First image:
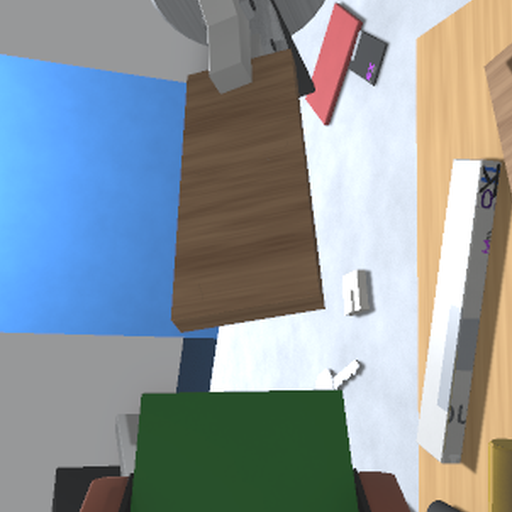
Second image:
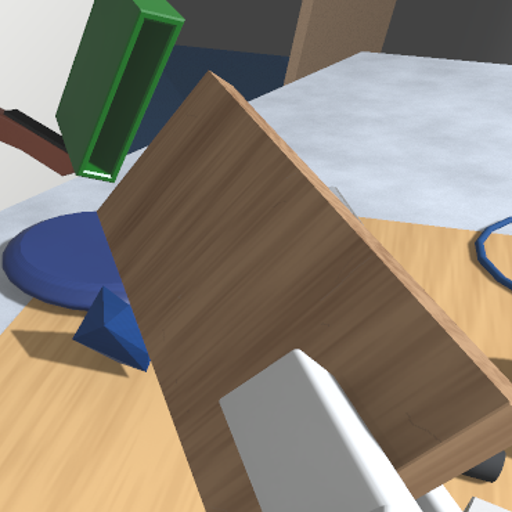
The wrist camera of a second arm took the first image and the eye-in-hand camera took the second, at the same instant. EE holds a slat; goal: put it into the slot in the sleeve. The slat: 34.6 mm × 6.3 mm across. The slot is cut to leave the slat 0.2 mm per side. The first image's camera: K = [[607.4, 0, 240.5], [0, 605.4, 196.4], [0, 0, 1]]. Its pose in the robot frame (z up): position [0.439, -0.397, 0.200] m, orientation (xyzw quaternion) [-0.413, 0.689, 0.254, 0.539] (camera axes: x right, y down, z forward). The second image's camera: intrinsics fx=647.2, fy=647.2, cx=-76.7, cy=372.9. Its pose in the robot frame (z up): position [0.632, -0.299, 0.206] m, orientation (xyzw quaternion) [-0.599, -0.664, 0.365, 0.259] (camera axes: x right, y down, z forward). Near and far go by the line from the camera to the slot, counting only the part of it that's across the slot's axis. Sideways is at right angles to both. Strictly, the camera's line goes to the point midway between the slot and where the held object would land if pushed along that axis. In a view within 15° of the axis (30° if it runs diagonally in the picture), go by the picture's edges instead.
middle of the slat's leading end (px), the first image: x=247, y=315
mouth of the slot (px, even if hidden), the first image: x=242, y=401
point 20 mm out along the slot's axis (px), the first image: x=240, y=312
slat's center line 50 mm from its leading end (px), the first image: x=243, y=157
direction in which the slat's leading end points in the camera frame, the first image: [0.02, 0.75, -0.66]
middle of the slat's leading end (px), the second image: x=159, y=152
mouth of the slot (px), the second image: x=126, y=104
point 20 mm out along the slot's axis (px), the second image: x=146, y=140
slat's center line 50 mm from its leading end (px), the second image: x=241, y=292
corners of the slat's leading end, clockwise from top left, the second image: x=208, y=69, x=232, y=85, x=118, y=222, x=96, y=211
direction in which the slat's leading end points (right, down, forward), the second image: [0.01, -0.68, 0.73]
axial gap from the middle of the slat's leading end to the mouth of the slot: 21 mm
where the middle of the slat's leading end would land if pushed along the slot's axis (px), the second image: x=136, y=113
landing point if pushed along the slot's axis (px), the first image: x=249, y=407
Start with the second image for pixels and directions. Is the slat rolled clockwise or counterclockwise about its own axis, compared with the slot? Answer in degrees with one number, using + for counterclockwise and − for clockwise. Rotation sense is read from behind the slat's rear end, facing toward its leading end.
-16
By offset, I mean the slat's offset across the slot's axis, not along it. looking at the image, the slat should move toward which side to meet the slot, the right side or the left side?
the left side
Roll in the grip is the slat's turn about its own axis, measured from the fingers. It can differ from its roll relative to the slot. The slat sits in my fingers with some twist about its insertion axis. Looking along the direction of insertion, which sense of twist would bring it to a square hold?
Clockwise
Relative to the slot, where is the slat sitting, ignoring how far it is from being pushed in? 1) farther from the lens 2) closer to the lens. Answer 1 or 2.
1
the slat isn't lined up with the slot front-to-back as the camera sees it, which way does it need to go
forward, toward the camera
